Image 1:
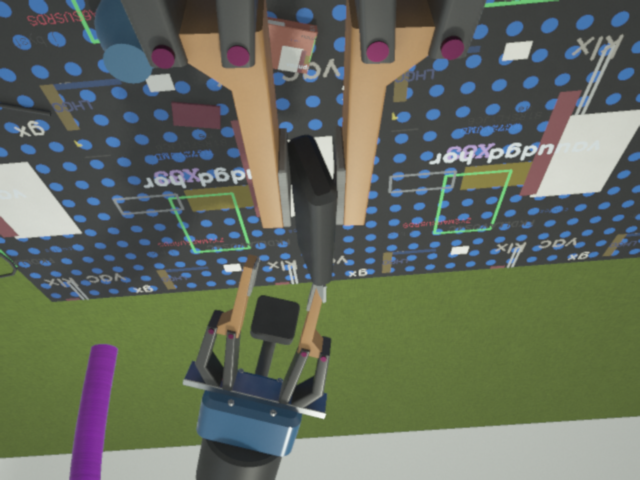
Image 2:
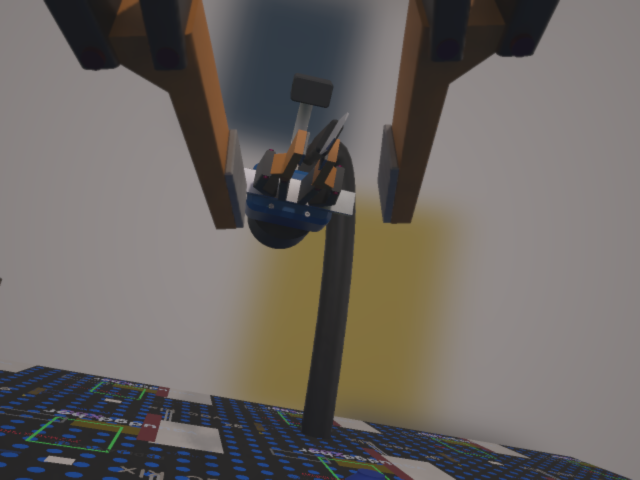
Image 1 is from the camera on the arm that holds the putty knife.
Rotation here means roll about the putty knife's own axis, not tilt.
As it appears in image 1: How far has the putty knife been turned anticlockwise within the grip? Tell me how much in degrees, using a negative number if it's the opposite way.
18
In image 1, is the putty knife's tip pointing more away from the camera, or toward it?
Away
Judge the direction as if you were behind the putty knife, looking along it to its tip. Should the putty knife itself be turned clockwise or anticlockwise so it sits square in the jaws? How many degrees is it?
18 deg clockwise
